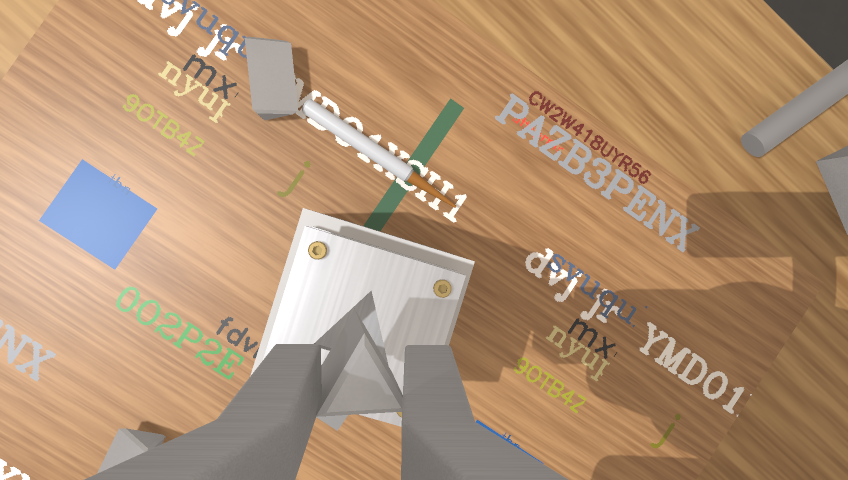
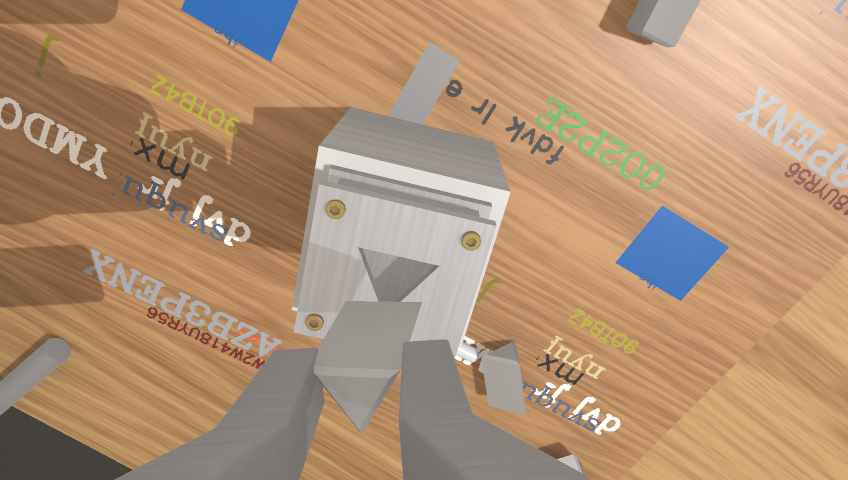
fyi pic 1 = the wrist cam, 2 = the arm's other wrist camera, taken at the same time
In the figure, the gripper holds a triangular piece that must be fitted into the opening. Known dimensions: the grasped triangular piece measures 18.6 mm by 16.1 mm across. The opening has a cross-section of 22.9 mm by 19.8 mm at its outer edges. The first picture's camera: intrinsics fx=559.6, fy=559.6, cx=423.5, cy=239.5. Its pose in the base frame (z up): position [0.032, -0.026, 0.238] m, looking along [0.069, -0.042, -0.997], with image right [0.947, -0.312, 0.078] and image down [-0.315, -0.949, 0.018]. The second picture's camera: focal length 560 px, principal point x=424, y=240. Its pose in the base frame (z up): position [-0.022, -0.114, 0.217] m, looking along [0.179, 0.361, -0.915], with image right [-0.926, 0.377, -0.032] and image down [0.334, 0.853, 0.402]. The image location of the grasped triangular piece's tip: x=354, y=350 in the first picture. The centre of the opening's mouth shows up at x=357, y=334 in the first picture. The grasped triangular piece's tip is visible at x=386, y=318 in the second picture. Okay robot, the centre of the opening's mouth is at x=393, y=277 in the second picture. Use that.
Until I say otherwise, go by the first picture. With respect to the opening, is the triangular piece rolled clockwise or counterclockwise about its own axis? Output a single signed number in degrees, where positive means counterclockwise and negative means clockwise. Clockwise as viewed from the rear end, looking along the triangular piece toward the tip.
17

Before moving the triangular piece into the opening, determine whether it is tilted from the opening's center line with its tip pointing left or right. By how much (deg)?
Left, 7 degrees

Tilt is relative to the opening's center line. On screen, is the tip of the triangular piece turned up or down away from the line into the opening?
up

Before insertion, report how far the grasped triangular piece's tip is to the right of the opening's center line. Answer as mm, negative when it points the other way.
0

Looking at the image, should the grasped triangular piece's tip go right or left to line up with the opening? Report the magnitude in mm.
0 mm
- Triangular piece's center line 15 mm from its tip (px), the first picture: x=358, y=368
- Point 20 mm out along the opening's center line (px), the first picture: x=354, y=349
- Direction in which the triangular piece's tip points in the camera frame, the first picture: [-0.19, -0.06, 0.98]
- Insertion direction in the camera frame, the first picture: [-0.08, -0.02, 1.00]
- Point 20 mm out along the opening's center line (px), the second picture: x=387, y=315
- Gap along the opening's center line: 22 mm
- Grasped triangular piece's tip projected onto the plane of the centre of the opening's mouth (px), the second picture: x=393, y=277
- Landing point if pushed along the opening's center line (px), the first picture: x=357, y=334
